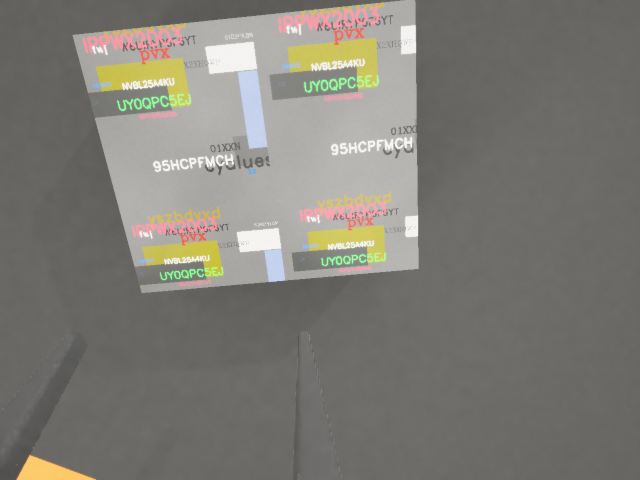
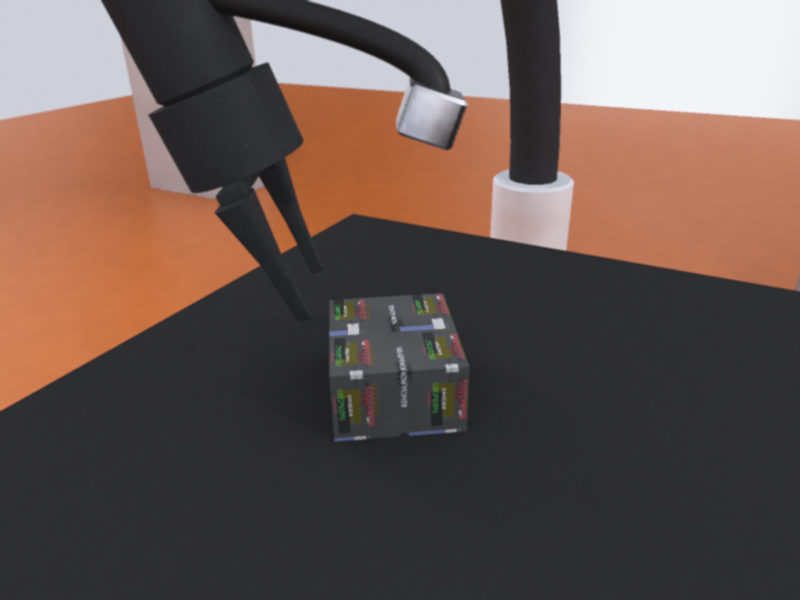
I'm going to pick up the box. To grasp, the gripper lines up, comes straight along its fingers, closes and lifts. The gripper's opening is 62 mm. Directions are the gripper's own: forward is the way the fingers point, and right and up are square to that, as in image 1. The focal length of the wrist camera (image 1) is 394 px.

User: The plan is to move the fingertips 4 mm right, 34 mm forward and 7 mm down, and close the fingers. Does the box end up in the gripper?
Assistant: No

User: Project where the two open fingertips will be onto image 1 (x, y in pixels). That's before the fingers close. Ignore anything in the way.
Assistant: (143, 272) and (312, 271)

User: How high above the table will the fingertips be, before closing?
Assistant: 22 mm

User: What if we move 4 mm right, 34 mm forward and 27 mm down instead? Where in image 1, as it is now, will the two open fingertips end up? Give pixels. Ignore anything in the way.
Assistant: (160, 310) and (315, 309)

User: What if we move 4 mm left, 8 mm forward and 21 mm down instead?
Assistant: (107, 358) and (291, 357)
